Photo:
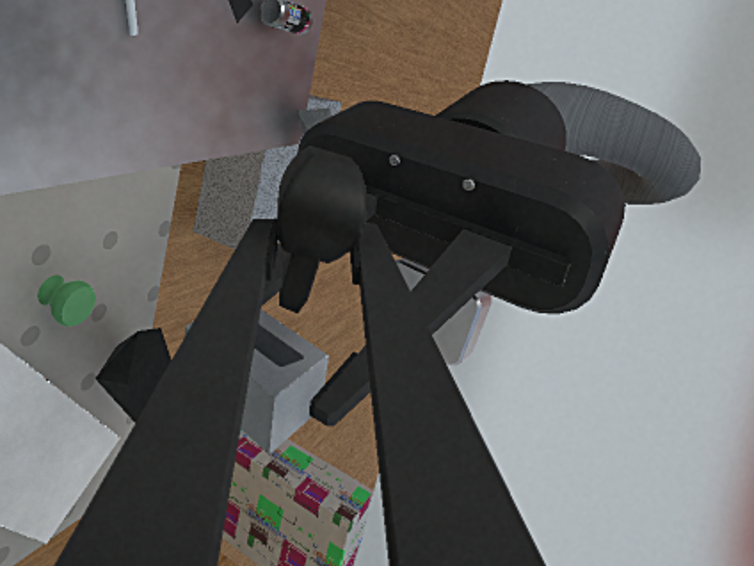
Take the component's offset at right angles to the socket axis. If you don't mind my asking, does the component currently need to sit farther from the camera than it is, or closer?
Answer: closer
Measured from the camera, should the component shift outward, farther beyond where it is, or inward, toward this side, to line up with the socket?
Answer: Inward
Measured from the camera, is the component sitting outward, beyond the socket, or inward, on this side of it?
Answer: Outward
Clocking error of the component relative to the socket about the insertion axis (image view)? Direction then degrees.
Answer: CW 50 deg
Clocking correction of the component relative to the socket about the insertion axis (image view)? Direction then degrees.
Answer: CCW 50 deg
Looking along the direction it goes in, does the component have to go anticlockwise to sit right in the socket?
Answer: Yes
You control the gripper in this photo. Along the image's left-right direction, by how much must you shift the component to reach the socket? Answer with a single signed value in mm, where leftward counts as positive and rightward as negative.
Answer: +5.1 mm
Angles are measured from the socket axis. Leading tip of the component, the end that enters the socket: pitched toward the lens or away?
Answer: Toward the lens
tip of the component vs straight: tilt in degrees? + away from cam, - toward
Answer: -16°
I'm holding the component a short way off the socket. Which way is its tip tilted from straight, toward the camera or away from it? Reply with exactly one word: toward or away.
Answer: toward
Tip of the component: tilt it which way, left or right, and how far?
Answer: 11° to the right
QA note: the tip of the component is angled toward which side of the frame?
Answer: Left
